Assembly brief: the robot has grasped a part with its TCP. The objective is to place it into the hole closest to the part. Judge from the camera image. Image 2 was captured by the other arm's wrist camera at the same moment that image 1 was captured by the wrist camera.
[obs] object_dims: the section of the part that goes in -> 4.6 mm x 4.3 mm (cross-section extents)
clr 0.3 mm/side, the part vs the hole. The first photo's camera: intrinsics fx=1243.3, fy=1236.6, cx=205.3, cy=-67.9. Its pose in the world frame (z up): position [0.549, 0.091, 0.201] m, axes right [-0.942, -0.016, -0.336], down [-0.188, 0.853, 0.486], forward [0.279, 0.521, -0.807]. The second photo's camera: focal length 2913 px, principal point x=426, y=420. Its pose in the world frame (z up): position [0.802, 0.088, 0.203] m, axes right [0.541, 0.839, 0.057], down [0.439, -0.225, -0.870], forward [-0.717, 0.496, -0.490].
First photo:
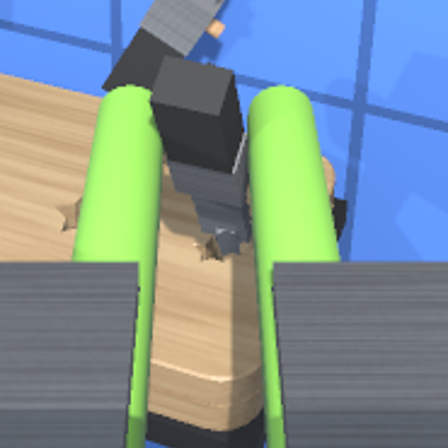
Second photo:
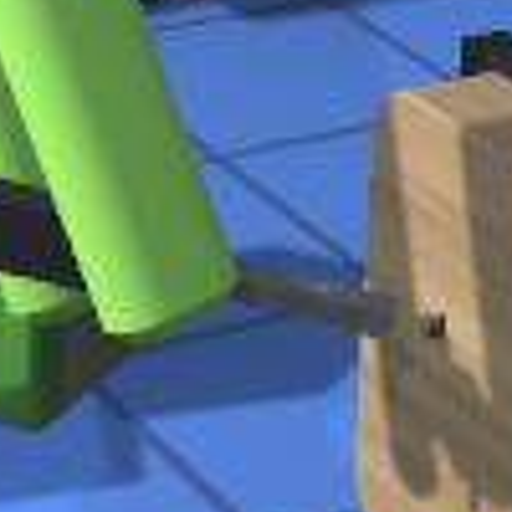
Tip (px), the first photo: x=231, y=244
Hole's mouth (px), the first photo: x=212, y=249
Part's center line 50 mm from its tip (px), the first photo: x=192, y=88
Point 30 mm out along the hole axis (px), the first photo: x=216, y=98
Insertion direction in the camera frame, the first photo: [-0.02, 0.85, 0.52]
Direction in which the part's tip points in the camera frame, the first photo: [0.11, 0.58, 0.81]
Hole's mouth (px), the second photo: x=436, y=336
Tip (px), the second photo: x=386, y=316
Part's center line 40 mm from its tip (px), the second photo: x=49, y=236
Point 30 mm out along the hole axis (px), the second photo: x=168, y=403
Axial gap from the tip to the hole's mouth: 3.8 mm
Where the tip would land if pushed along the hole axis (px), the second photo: x=418, y=308
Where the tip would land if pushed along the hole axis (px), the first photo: x=230, y=261

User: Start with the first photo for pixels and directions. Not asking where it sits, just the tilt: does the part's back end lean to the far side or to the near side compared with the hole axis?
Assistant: Near side

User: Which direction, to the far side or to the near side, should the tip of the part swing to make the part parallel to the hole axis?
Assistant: Near side

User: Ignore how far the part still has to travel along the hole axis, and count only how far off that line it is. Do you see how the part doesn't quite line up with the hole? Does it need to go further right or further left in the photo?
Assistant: It needs to go further left.

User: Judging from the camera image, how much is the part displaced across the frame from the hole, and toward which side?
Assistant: 2.8 mm toward the right

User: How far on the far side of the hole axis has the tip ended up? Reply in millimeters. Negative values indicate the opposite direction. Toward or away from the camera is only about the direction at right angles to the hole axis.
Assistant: -2.5

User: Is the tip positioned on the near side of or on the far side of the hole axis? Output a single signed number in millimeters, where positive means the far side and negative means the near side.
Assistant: -2.5

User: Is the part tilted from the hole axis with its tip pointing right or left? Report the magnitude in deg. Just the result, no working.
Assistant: Right, 6°

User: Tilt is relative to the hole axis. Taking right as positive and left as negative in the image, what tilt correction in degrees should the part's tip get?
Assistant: -6°

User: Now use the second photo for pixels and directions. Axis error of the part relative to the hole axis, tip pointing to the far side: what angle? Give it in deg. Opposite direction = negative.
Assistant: 13

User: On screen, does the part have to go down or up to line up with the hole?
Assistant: Down

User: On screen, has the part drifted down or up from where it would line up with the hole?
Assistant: Up
